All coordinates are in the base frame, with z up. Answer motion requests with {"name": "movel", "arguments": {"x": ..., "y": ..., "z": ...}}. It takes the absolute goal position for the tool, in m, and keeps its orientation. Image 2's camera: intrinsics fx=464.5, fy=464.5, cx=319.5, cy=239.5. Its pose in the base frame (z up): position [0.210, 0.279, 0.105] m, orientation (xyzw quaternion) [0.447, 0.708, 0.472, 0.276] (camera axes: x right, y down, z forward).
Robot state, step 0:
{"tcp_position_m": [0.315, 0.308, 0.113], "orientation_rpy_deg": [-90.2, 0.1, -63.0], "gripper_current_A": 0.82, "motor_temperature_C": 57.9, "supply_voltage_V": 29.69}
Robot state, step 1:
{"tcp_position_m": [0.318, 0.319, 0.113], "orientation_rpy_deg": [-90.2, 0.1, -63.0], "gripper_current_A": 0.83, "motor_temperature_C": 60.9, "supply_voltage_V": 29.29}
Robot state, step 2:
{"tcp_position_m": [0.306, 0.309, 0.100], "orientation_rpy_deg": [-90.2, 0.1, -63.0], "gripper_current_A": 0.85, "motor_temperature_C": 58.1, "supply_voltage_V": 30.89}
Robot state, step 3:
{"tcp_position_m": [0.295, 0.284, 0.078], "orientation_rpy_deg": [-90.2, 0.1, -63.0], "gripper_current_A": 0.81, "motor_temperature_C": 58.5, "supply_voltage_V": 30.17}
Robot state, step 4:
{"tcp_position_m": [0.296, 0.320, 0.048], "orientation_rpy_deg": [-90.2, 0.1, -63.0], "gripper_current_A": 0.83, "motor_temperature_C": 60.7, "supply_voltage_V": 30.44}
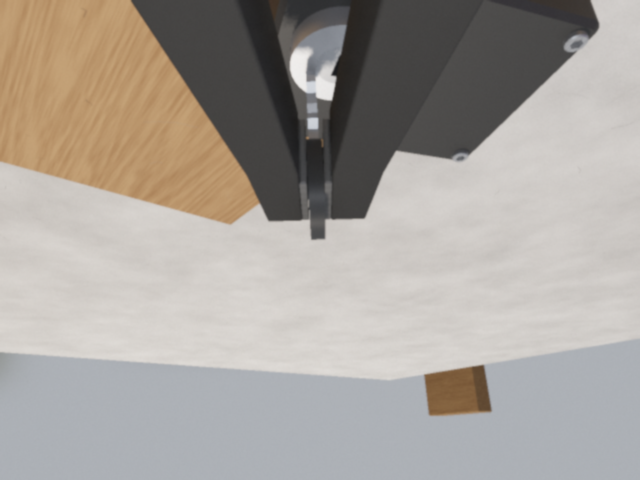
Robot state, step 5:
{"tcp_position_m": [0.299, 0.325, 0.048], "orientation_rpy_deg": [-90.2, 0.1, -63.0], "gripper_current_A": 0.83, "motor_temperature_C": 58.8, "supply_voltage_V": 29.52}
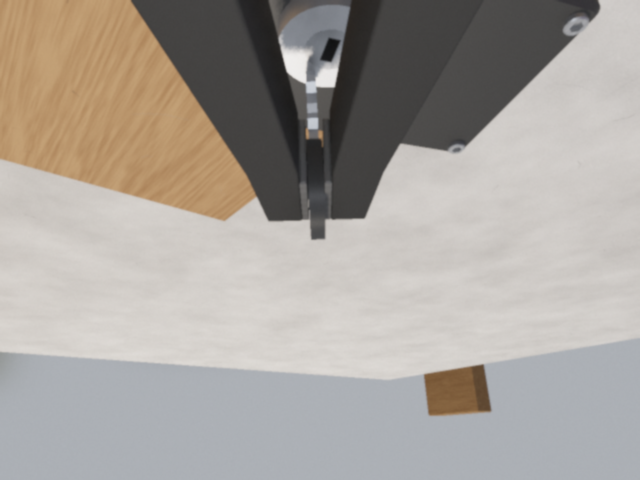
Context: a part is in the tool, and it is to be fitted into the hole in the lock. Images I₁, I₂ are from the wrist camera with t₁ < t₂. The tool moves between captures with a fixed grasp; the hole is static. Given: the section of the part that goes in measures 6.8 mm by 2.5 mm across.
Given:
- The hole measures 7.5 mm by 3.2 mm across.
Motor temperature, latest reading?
58.8 C
